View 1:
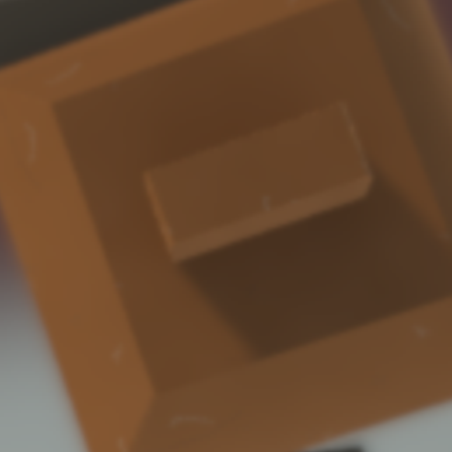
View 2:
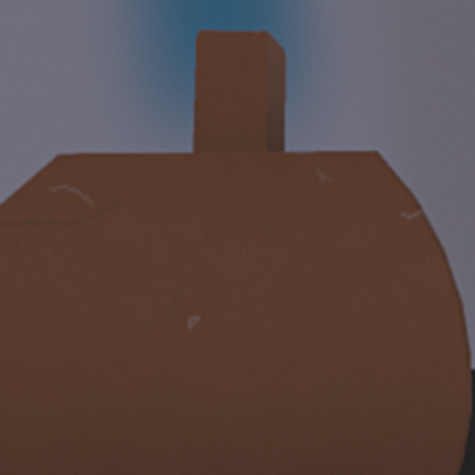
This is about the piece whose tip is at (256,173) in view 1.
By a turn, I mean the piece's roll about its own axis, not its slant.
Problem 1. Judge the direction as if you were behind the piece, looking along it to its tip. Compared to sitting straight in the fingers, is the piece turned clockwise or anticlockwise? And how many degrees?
8 deg clockwise

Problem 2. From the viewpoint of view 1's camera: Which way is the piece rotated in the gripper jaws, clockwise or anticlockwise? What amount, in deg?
8 deg anticlockwise

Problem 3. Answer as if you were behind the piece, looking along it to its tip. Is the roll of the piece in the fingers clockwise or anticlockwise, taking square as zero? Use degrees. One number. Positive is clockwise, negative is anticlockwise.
8
